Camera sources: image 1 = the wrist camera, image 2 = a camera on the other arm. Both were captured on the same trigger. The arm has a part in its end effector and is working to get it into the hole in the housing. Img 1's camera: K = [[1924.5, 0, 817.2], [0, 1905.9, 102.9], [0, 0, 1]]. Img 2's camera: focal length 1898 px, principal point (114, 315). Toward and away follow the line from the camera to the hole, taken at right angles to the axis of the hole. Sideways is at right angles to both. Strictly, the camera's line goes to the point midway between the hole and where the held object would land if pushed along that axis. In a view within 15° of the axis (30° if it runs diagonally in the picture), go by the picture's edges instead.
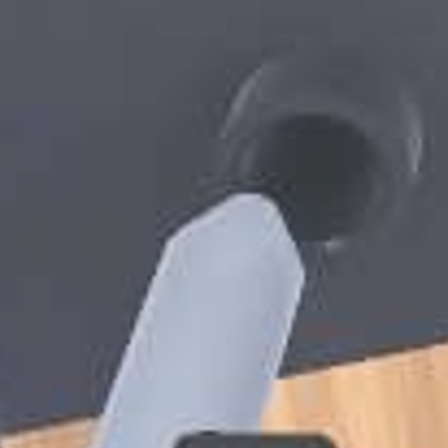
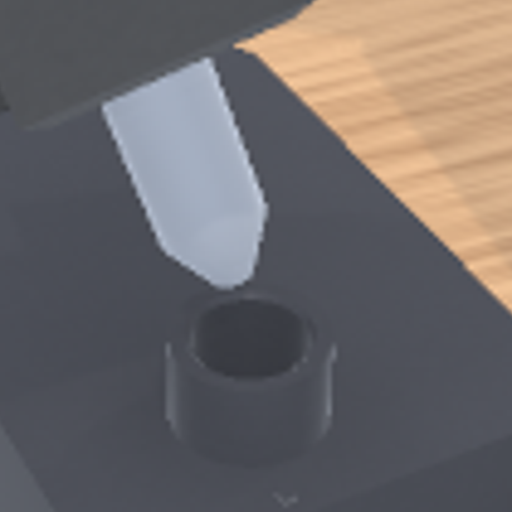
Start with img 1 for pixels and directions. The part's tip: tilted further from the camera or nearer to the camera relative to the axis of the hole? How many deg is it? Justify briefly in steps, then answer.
Tip at (252, 213)
10 mm back along its center line: (213, 332)
If it were straight, that would be at (224, 292)
The difference has a component of 45.9 px further from the camera
At about 15.63 px/mm, that's 45.9 / 15.63 = 2.9 mm
Its tail end leans asin(2.9 / 10) = 17° that way, so its tip points nearer to the camera
So: 17° nearer

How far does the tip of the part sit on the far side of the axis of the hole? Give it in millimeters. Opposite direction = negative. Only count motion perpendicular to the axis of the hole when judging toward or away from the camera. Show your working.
Img 1: tip at (252, 213), hole at (312, 182)
Img 2: tip at (232, 272), hole at (249, 334)
Let g be the gap along the axis, d the offset away from img 1's camera, and s the offset to the right in img 1
s ≈ -2.8 mm
In img 1 it looks 2.8 mm out along the axis: 0.44 g + 0.9 d + 0.02 s = 2.8
In img 2 it looks 4.5 mm out along the axis: 0.75 g + 0.04 d - 0.67 s = 4.5
Solving: g = 3.4 mm, d = 1.5 mm
So: 1.5
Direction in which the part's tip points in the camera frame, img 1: [-0.01, -0.63, 0.78]
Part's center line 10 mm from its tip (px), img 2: (189, 167)
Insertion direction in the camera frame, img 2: [0.04, 0.75, 0.66]
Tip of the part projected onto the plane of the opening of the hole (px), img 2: (232, 308)
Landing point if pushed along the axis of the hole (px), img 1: (261, 189)
